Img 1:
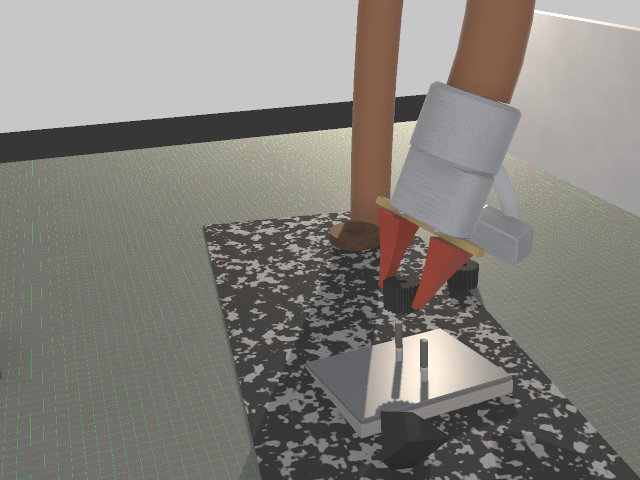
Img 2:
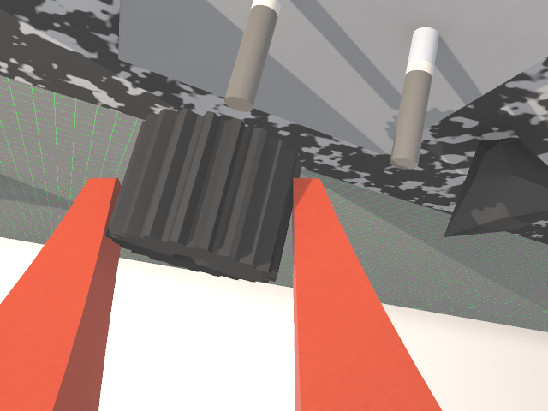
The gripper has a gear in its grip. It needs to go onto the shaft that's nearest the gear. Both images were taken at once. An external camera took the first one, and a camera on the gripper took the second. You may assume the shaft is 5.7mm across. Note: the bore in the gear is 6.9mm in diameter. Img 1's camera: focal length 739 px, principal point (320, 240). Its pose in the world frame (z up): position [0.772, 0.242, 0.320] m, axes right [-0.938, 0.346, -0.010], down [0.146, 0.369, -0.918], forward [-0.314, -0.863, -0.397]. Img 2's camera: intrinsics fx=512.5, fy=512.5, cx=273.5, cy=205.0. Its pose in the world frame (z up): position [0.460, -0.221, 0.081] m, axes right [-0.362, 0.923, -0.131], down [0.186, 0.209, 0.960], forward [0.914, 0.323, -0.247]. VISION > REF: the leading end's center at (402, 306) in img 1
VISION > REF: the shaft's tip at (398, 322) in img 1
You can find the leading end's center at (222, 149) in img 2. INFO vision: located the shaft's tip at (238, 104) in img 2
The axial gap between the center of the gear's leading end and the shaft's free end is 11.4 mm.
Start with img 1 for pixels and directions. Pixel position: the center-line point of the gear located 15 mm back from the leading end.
(402, 288)

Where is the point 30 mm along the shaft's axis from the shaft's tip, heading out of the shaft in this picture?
(397, 285)

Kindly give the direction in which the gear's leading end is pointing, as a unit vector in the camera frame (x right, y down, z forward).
[0.05, 0.95, 0.31]

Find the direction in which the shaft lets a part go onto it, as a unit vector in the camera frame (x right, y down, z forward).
[0.05, 0.95, 0.31]

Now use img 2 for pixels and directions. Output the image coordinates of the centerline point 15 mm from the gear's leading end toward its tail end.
(200, 229)

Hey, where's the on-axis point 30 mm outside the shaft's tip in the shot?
(197, 254)

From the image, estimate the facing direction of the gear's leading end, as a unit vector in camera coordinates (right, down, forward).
[0.22, -0.94, 0.27]

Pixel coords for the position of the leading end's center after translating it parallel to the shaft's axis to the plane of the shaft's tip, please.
(238, 93)

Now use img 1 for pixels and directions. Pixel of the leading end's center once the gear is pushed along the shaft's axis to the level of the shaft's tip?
(402, 320)

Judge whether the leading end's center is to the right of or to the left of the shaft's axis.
right

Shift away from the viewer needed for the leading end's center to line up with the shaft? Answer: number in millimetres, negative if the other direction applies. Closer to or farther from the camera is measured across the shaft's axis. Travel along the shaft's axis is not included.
-3

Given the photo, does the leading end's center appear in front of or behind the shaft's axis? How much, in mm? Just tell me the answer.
3 mm behind

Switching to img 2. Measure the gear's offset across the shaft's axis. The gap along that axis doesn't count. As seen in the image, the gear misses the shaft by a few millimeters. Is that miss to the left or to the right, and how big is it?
To the left, 1 mm

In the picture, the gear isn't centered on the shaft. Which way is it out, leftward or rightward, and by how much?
Leftward, 1 mm
